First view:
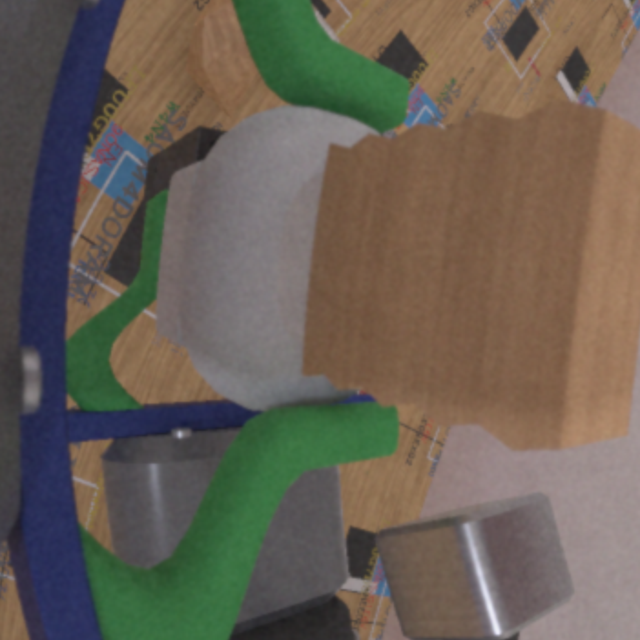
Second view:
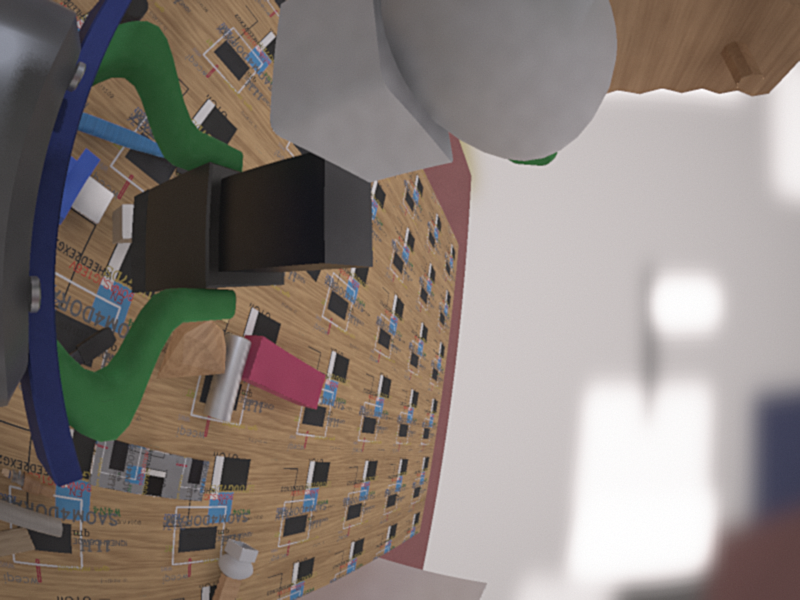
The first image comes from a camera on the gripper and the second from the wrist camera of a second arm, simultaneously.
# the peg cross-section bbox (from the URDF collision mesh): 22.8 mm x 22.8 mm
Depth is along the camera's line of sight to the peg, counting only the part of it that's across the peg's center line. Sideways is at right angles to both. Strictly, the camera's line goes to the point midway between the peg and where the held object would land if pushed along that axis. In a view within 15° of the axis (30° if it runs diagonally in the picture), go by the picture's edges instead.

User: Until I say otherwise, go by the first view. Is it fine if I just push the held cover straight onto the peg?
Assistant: No. Tilt the held cover's tail end 3° up in the image and 7° away from the camera, pivoting on its leading end. Move the held cover 12.1 mm up in the image and 23.8 mm away from the camera. Then guide it straight on.

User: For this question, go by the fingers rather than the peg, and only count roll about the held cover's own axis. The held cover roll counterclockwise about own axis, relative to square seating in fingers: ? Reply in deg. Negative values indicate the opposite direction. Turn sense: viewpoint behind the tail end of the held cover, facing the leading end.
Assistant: 1
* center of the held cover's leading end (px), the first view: [230, 257]
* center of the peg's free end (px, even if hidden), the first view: [305, 173]
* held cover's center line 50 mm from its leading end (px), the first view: [365, 263]
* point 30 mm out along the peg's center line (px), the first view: [394, 147]
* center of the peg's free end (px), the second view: [351, 213]
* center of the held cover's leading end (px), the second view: [327, 93]
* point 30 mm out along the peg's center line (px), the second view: [492, 201]
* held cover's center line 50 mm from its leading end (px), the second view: [618, 23]
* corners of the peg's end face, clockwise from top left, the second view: [325, 148], [371, 178], [373, 267], [325, 263]
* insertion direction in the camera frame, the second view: [-0.95, 0.01, 0.32]
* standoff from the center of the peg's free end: 4.7 mm
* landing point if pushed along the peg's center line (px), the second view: [305, 100]
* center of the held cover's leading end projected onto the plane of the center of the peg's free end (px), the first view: [220, 259]

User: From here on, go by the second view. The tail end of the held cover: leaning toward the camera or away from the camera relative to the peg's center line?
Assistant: toward
